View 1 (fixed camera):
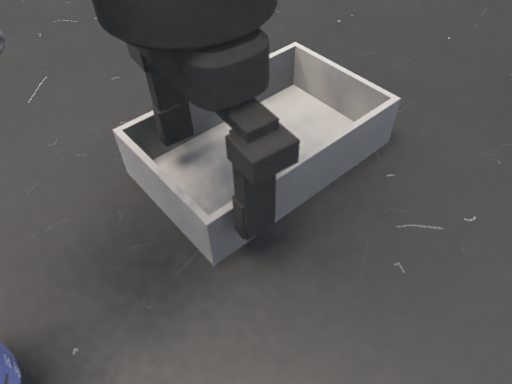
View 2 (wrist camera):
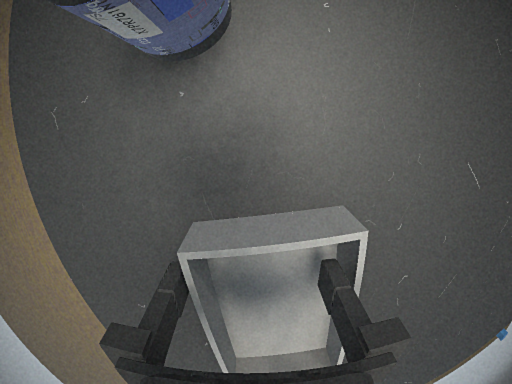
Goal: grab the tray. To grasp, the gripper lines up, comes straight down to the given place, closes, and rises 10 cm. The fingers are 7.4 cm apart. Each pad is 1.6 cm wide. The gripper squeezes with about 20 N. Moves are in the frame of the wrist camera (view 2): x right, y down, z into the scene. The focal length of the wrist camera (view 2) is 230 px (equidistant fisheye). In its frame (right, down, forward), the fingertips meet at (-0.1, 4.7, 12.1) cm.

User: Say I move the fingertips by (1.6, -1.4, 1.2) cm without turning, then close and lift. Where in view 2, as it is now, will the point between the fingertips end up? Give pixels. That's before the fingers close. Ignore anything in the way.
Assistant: (280, 246)

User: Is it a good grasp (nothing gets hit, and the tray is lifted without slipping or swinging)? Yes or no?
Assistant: No

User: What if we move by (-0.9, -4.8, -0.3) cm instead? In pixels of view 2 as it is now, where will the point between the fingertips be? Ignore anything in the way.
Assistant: (236, 189)

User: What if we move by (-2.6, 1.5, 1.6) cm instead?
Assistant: (213, 288)
